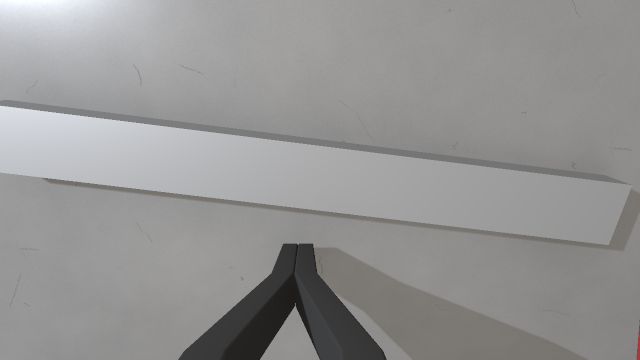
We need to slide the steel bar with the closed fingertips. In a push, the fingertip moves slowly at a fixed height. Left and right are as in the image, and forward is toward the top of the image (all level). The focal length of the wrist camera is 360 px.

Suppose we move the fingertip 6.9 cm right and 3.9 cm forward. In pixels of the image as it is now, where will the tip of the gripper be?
[470, 172]

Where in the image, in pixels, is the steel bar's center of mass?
[310, 173]

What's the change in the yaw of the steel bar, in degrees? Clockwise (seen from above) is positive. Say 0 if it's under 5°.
-12

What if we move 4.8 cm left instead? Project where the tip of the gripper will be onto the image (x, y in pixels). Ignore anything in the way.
[186, 259]

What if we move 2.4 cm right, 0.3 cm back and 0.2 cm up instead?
[353, 267]
